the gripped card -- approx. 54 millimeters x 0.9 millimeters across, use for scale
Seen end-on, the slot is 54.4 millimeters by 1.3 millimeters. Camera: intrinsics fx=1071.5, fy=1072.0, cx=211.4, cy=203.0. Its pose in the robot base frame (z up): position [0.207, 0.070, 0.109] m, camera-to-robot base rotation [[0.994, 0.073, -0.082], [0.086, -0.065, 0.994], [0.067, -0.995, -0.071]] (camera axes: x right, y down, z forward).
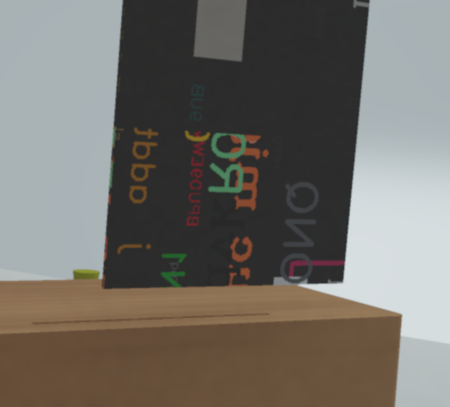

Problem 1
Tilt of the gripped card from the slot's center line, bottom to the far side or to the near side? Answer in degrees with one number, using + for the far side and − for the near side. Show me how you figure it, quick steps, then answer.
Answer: If it were straight, the gripped card would be seen about 82° from end-on
It's seen about 80° from end-on
Its top leans 82 - 80 = 2° to the near side, so its bottom points to the far side
Answer: 2
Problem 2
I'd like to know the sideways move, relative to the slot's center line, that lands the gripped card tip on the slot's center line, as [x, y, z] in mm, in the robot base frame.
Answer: [-15.1, 12.7, 0.0]
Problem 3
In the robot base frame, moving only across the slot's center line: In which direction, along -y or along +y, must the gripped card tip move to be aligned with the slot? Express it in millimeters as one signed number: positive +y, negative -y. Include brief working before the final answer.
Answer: Move right ≈ -13.9 mm, along [1.00, 0.09, 0.00]
Move to the far side ≈ 14.1 mm, along [-0.09, 1.00, 0.00]
y: -13.9 × 0.09 + 14.1 × 1.0 = 12.8 mm
Answer: 12.8
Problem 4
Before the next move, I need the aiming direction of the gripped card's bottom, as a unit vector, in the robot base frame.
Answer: [-0.02, 0.02, -1.00]
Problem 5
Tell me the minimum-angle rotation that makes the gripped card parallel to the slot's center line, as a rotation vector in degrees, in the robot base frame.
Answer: [-1, -1, 0]
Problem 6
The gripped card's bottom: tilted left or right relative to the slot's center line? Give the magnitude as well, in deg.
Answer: 1° left
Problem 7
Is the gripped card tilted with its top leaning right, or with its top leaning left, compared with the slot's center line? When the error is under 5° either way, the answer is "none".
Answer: none
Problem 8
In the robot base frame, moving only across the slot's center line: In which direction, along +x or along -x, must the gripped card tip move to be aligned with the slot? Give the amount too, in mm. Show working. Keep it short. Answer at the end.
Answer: Move right ≈ -13.9 mm, along [1.00, 0.09, 0.00]
Move to the far side ≈ 14.1 mm, along [-0.09, 1.00, 0.00]
x: -13.9 × 1.0 + 14.1 × -0.09 = -15.2 mm
Answer: 15.2 mm -x
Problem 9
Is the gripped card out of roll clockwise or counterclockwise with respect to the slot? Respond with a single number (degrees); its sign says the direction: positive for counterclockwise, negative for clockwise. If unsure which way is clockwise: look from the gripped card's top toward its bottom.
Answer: 0
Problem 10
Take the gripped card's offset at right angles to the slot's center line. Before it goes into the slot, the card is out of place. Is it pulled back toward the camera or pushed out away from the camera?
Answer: Pulled back
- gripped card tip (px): (230, 285)
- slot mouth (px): (158, 318)
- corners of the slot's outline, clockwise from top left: (36, 322), (262, 313), (265, 314), (39, 323)
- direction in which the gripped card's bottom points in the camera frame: [-0.08, 0.99, 0.09]
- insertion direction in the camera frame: [-0.07, 1.00, 0.07]
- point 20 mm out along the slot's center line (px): (164, 221)
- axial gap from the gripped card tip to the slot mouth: 9.7 mm
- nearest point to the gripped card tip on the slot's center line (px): (161, 271)
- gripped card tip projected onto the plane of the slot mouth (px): (227, 336)
